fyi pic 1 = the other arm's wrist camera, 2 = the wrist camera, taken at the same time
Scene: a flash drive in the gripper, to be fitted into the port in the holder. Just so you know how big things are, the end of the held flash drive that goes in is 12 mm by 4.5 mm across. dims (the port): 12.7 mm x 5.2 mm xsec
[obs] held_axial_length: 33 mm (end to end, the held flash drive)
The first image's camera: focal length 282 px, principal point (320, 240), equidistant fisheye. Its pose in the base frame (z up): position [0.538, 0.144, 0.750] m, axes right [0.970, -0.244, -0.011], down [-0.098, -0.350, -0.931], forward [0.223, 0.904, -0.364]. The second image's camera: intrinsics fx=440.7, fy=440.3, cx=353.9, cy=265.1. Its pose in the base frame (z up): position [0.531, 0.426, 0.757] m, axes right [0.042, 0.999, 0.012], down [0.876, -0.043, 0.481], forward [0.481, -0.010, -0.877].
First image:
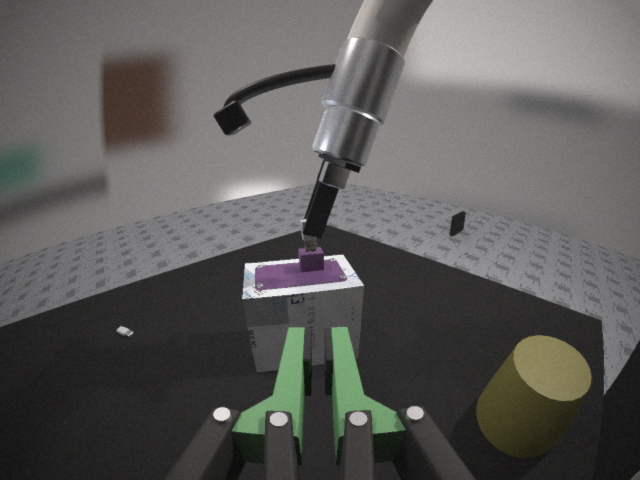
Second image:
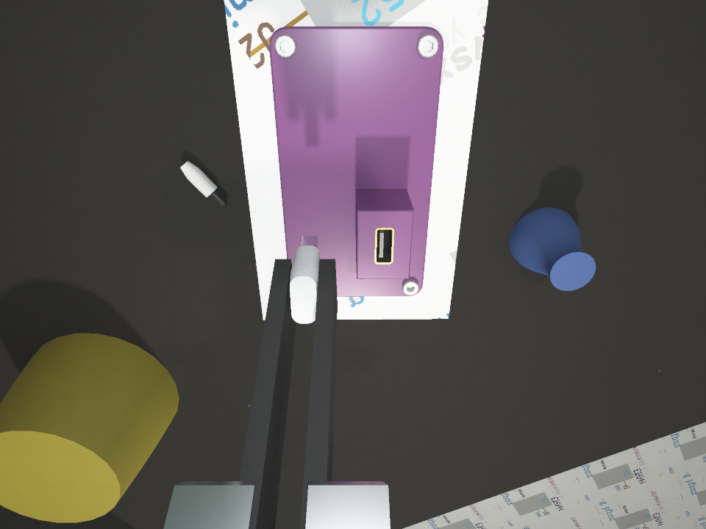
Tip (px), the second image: (310, 253)
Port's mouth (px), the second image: (384, 246)
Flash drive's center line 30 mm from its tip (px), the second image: (304, 296)
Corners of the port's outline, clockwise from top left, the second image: (377, 229), (392, 229), (391, 262), (376, 262)
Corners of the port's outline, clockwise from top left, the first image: (305, 250), (315, 249), (316, 251), (305, 252)
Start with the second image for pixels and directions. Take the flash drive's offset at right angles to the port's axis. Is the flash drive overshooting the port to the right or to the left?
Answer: left
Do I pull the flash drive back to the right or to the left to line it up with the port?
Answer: right
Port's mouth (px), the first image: (310, 250)
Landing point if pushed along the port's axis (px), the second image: (313, 237)
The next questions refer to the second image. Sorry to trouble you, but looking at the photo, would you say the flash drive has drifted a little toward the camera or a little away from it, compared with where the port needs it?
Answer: toward
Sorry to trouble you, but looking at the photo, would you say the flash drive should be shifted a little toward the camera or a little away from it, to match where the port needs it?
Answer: away
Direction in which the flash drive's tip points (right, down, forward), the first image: [0.12, 0.92, 0.36]
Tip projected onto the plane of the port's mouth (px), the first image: (311, 259)
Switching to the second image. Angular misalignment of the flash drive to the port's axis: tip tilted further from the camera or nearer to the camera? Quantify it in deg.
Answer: Further, 6°
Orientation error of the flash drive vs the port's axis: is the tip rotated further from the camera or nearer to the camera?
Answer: Further
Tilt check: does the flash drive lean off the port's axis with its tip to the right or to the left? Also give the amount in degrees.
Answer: Left, 1°
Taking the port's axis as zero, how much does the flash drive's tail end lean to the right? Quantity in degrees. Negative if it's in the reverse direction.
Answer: 1
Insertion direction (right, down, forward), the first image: [0.01, 0.93, 0.36]
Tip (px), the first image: (311, 249)
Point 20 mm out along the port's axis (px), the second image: (388, 275)
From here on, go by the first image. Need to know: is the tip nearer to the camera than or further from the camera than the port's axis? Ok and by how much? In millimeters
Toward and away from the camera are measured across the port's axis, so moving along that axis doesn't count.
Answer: Nearer, 24 mm
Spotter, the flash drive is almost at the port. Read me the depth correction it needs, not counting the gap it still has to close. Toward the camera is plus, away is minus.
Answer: -24 mm
